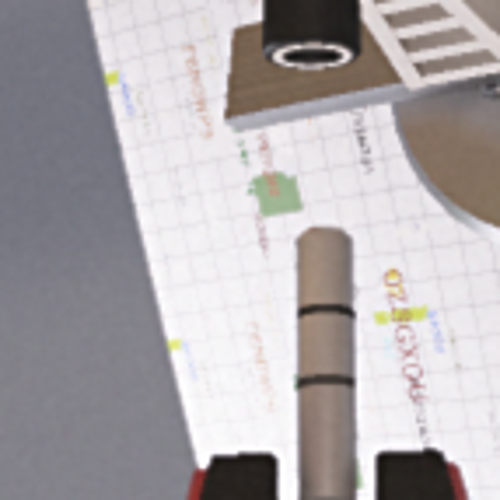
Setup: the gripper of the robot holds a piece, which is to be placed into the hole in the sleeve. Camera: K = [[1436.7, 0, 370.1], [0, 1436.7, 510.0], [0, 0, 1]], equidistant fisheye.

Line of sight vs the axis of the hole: 72°
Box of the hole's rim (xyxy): [280, 46, 343, 65]
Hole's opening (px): (312, 56)
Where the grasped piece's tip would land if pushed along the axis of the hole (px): (322, 62)
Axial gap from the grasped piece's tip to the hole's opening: 19.0 mm
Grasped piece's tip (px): (324, 232)
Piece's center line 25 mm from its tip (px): (327, 462)
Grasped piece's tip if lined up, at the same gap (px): (314, 228)
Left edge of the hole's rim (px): (280, 56)
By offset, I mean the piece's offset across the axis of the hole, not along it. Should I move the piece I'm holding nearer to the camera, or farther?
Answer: I should move it nearer.
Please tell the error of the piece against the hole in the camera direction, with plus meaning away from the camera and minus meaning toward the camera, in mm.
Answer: +2.3 mm
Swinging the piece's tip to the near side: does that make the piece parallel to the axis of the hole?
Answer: Yes
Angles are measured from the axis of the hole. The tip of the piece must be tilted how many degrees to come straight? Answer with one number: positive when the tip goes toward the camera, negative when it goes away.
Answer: +10°
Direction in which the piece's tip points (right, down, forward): [-0.02, -0.99, 0.16]
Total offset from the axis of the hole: 2.5 mm
